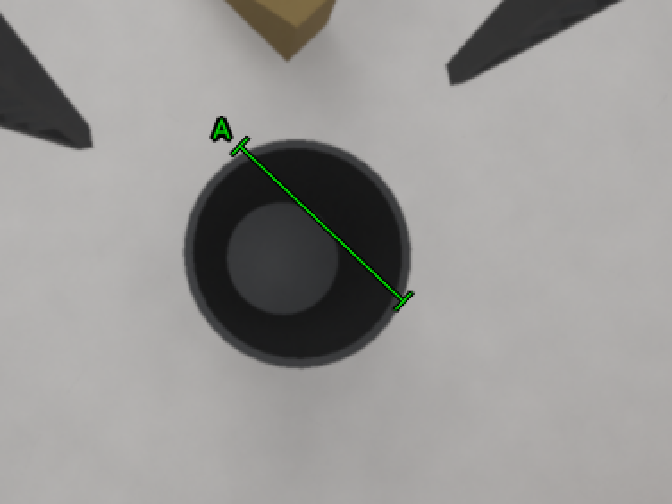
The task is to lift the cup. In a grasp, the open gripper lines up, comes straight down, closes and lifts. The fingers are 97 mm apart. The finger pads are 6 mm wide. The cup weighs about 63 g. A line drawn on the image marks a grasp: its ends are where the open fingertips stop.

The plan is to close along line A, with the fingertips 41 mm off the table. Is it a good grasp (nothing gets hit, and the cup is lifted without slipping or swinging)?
Yes.
